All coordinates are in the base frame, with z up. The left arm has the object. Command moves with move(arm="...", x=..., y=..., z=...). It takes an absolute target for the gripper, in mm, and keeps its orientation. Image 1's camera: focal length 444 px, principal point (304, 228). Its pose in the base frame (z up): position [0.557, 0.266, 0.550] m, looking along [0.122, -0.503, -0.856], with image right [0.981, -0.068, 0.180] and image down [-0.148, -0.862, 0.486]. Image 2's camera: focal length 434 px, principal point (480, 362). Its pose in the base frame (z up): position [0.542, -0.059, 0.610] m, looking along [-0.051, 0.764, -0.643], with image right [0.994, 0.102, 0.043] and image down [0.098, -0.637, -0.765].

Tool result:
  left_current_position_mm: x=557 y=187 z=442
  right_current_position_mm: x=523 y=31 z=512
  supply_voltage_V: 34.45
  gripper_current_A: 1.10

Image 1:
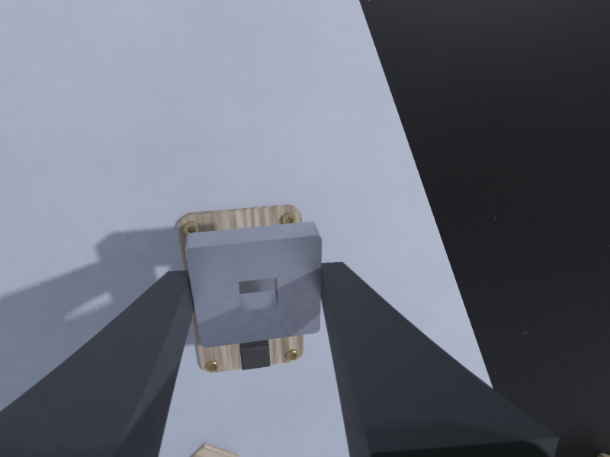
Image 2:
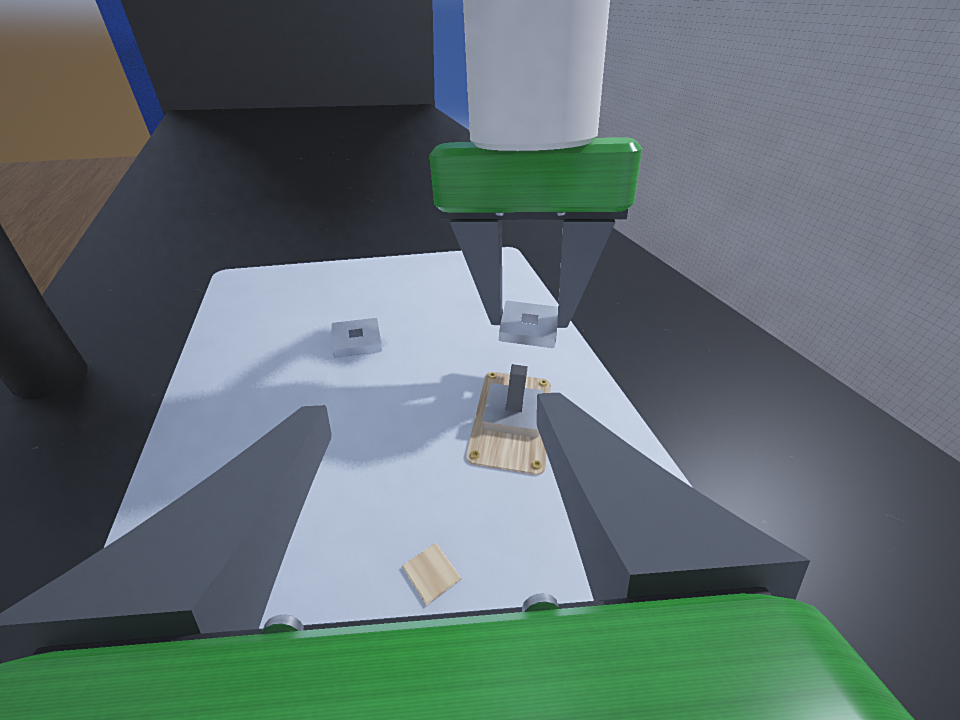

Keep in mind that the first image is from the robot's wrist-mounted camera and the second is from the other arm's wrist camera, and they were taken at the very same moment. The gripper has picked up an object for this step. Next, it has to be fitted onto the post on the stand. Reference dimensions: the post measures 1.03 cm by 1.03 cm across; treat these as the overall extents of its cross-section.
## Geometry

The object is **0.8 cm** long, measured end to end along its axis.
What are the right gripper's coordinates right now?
x=523 y=31 z=512
